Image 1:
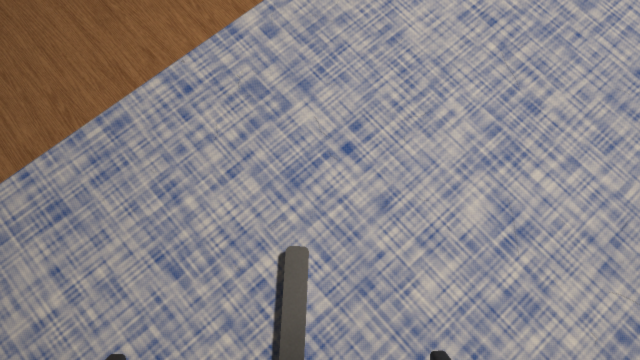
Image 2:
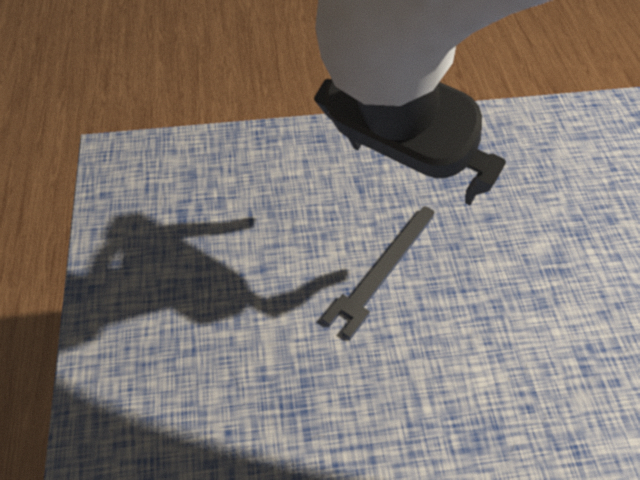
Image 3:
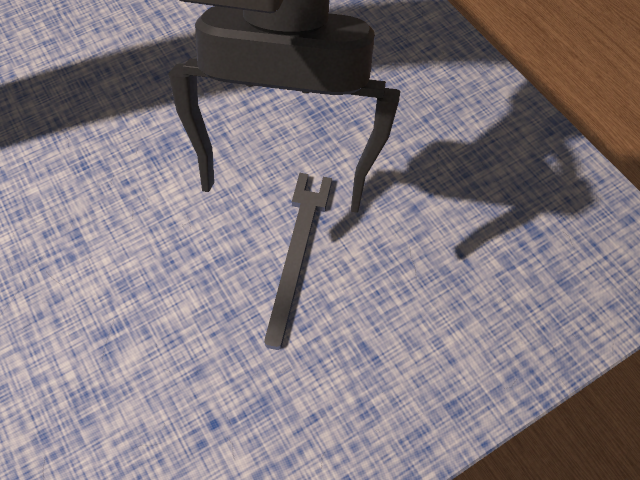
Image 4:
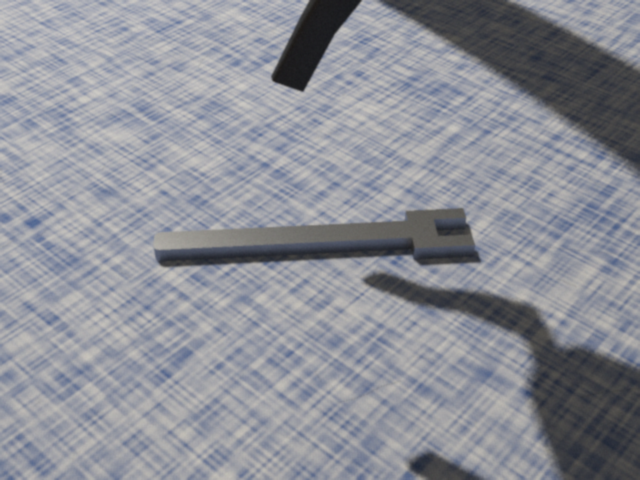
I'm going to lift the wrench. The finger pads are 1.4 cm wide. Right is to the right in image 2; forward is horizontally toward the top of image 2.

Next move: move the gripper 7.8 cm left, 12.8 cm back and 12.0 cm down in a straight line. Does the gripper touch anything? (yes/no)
no
